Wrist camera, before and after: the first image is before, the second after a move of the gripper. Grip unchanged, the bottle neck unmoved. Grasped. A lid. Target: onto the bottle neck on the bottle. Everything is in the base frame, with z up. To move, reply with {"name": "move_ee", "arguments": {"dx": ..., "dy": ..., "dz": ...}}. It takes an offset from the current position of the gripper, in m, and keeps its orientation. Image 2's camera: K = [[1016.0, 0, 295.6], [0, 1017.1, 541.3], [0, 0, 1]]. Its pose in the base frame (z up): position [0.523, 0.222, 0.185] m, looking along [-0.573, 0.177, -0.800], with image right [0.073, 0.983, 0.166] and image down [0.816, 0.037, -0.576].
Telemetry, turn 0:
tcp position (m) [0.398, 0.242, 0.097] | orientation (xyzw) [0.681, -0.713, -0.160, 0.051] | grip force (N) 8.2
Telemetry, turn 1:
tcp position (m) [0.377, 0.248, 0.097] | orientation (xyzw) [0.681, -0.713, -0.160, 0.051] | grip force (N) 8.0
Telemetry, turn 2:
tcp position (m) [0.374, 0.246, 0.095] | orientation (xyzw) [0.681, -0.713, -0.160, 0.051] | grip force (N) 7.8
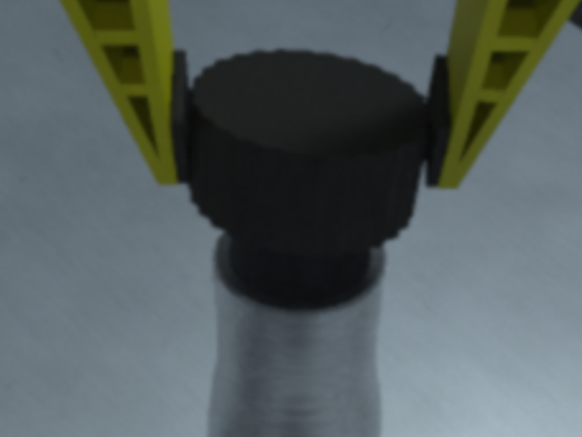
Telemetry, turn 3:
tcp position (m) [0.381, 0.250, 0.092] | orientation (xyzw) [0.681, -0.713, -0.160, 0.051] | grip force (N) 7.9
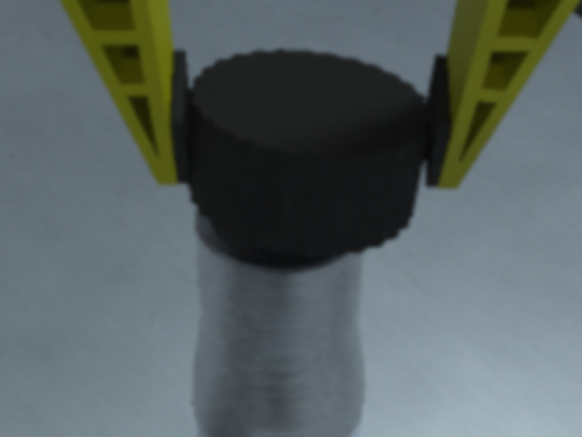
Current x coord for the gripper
0.381

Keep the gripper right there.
{"name": "move_ee", "arguments": {"dx": 0.000, "dy": 0.000, "dz": 0.000}}

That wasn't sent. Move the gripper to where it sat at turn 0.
{"name": "move_ee", "arguments": {"dx": 0.017, "dy": -0.008, "dz": 0.005}}
